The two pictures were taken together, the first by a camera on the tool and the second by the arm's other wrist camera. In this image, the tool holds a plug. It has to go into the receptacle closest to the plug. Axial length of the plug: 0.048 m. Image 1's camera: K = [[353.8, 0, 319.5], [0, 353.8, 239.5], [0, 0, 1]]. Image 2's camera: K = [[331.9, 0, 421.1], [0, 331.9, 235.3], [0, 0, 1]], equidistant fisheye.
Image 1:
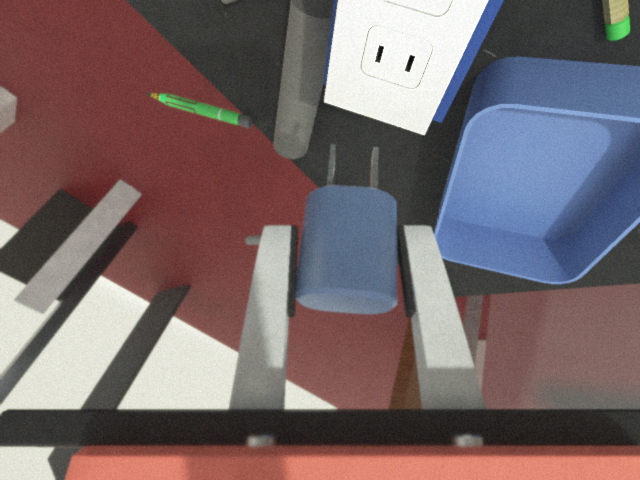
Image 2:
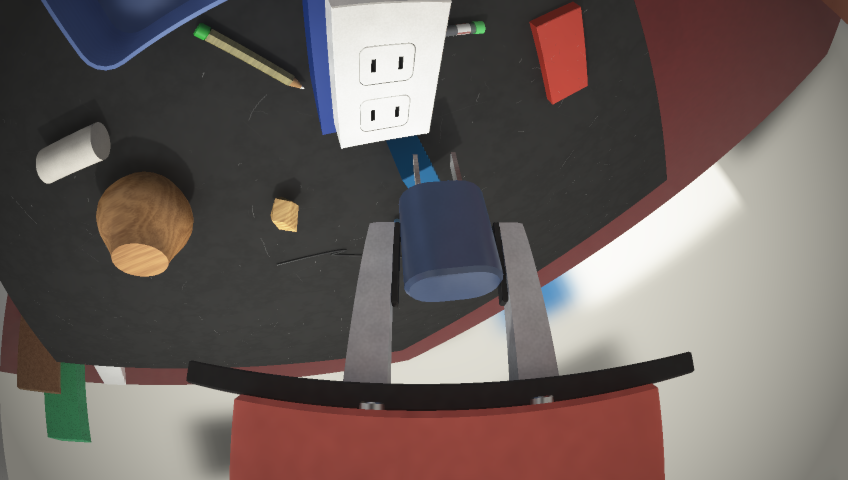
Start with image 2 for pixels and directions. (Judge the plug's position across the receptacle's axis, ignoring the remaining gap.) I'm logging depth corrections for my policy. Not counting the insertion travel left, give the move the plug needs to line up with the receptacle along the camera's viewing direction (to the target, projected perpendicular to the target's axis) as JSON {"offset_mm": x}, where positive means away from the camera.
{"offset_mm": -3}
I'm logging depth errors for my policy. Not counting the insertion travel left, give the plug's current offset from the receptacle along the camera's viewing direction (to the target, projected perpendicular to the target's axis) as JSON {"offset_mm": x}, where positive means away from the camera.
{"offset_mm": 3}
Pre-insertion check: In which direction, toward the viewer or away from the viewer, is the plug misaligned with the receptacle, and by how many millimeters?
Away from the viewer, 3 mm
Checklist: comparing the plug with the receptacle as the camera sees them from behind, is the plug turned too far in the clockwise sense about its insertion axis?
No
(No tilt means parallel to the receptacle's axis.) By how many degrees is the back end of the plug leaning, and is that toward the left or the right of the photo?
11°, toward the left.
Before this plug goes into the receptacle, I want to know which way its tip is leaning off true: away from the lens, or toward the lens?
Away from the lens
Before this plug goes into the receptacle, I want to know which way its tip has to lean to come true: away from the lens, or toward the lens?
Toward the lens
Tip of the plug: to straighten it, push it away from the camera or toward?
Toward
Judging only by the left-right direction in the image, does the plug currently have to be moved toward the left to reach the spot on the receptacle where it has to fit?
No
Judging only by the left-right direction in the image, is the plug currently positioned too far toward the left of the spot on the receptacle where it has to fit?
Yes
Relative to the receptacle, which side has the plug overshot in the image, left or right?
Left
